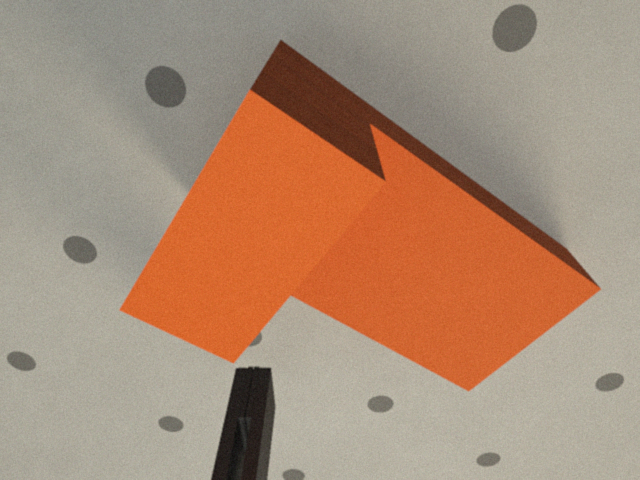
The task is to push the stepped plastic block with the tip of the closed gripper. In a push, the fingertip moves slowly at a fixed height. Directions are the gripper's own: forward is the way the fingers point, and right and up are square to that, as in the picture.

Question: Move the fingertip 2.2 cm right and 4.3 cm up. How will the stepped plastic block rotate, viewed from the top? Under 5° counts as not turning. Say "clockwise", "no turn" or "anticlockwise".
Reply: no turn

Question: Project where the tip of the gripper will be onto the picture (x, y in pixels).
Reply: (338, 246)

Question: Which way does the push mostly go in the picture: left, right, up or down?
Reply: up

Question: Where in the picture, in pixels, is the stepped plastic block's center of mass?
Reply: (359, 233)

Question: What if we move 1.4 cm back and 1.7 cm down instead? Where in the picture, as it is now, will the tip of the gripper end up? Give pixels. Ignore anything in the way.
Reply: (255, 473)

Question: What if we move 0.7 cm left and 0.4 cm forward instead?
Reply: (232, 375)

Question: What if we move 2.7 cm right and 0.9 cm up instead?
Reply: (357, 362)
